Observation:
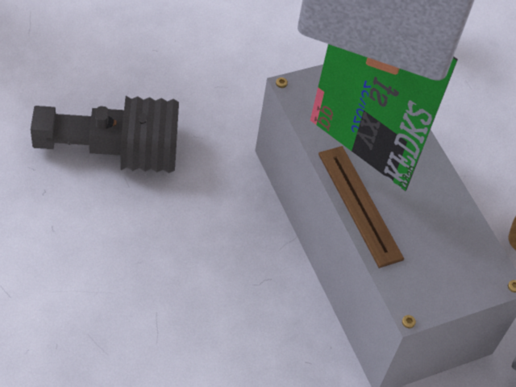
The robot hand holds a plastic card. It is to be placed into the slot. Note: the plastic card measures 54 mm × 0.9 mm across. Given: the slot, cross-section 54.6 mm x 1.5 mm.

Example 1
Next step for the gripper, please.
Twist the plastic card 27 degrees clockwise, as seen from its rear end. Shift the plastic card 7.6 mm to the right and 7.6 mm nearer to the camera. Then guide it straight in.
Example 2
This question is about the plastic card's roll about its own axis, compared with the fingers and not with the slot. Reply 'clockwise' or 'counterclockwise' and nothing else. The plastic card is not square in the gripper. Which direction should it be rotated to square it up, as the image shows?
counterclockwise
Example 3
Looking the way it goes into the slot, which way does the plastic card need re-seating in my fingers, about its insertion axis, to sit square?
Counterclockwise
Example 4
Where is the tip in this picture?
(357, 155)
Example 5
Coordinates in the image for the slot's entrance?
(360, 203)
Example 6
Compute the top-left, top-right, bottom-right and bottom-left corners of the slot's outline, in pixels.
(334, 159), (337, 158), (387, 249), (384, 250)
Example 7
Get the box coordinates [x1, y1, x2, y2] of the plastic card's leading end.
[312, 121, 404, 189]
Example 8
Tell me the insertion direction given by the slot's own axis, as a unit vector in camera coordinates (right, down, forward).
[-0.10, 0.57, 0.82]
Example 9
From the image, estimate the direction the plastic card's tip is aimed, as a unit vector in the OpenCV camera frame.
[-0.11, 0.56, 0.82]
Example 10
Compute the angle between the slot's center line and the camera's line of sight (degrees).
36
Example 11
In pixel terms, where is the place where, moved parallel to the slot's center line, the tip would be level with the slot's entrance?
(348, 185)
